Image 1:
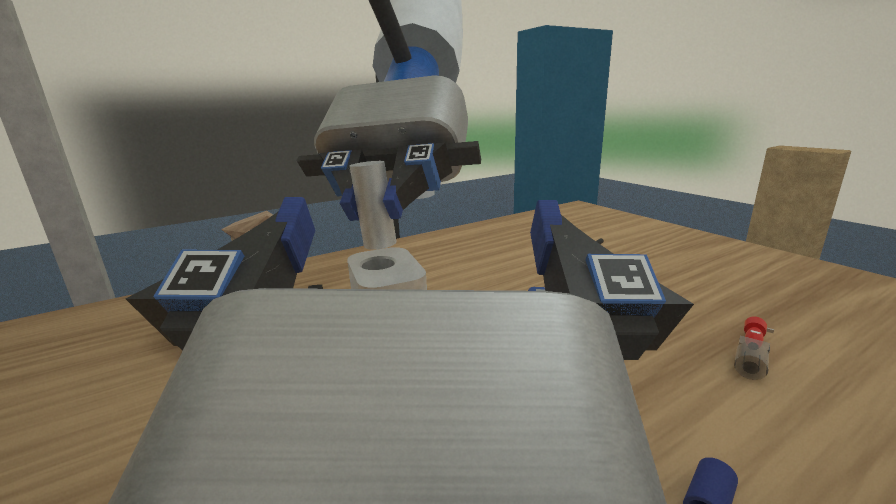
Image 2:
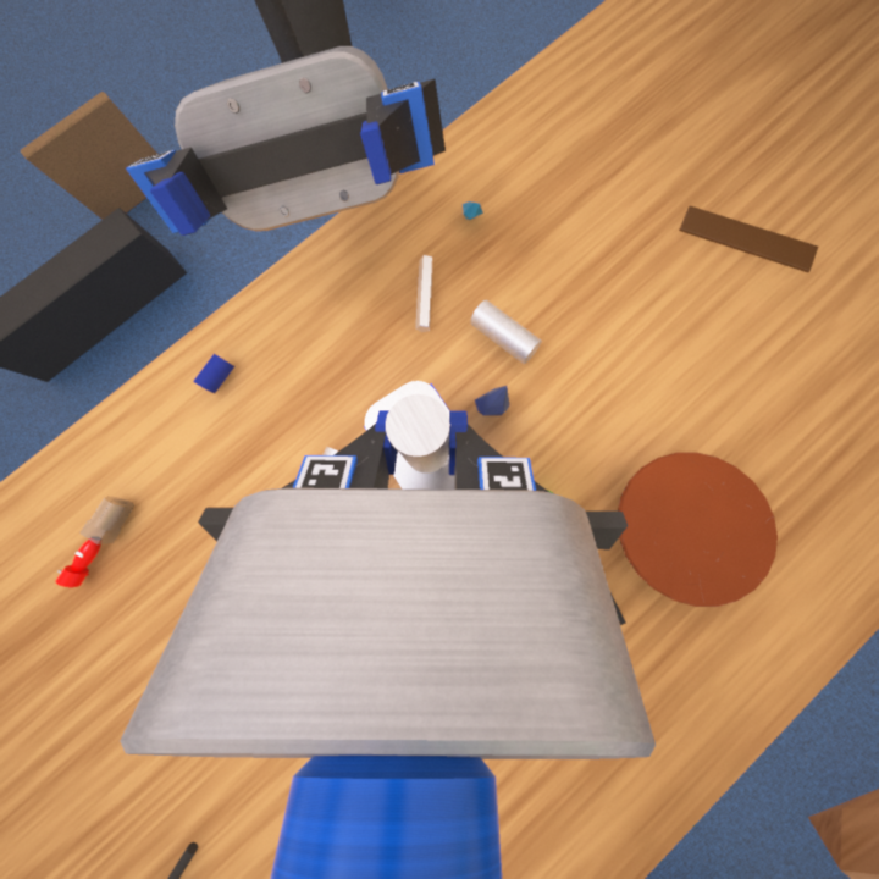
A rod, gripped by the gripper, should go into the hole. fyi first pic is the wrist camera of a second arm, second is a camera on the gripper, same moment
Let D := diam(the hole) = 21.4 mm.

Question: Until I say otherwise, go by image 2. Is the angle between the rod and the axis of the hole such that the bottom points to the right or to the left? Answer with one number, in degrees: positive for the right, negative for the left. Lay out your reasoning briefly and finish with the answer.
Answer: Bottom at [426, 451]
50 mm back along its center line: [418, 426]
If it were straight, that would be at [407, 425]
The difference has a component of 10.2 px to the right
At about 2.93 px/mm, that's 10.2 / 2.93 = 3.5 mm
Its top leans asin(3.5 / 50) = 4° that way, so its bottom points to the left
Final answer: -4
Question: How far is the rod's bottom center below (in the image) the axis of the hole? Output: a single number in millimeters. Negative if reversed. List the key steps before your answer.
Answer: Bottom at [426, 451], hole at [431, 447]
Gap along the axis ≈ 11.6 mm
Pushed straight in, it lands at [429, 455]
Its miss has a component of 8.0 px toward the bottom of the picture
Scale that way ≈ 1.92 px/mm
Offset = 8.0 / 1.92 = 4.2 mm
Final answer: 4.2
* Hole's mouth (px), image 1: [378, 262]
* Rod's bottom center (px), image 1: [380, 243]
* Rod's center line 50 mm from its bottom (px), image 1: [367, 167]
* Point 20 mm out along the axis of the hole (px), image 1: [375, 233]
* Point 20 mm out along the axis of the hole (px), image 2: [426, 439]
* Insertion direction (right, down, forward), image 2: [0.06, 0.18, 0.98]
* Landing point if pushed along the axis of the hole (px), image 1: [381, 260]
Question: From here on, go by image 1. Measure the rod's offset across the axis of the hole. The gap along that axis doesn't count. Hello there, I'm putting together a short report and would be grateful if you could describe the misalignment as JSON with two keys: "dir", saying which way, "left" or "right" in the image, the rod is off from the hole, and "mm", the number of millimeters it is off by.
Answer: {"dir": "right", "mm": 2.6}
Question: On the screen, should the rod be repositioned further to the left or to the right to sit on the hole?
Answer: It should be repositioned further to the left.
